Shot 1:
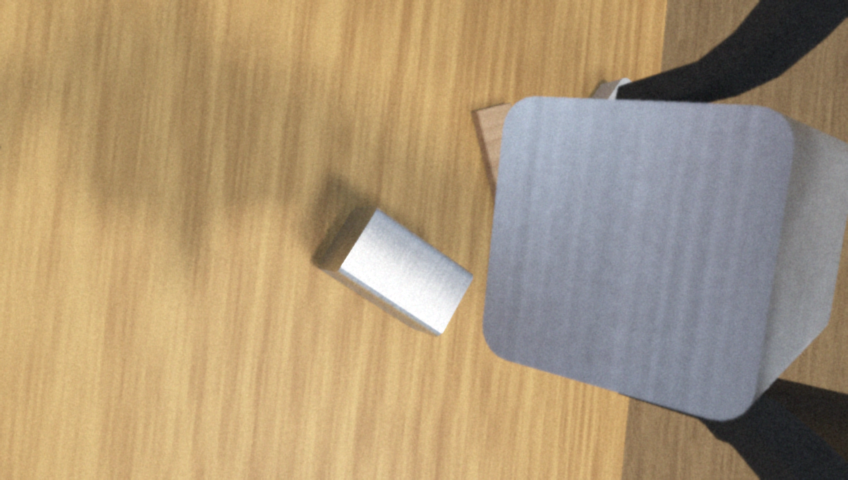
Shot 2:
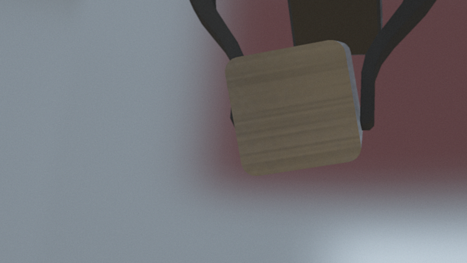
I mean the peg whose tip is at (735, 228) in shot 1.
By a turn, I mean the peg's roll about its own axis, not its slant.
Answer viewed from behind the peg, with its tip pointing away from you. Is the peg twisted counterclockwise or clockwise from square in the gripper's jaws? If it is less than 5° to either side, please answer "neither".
Clockwise

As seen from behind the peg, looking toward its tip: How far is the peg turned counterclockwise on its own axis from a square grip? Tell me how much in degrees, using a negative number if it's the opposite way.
-9

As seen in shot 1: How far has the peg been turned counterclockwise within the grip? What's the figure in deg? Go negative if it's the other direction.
-9
